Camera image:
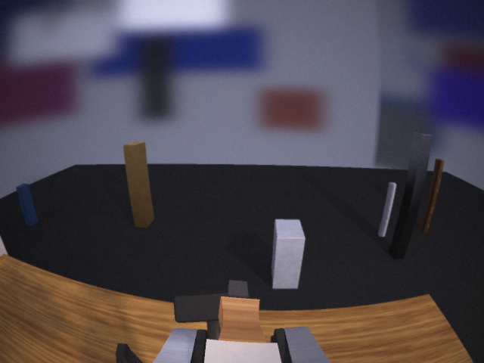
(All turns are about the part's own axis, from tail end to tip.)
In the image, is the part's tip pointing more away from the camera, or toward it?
away
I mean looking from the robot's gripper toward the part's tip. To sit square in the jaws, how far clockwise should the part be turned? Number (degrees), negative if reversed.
-8
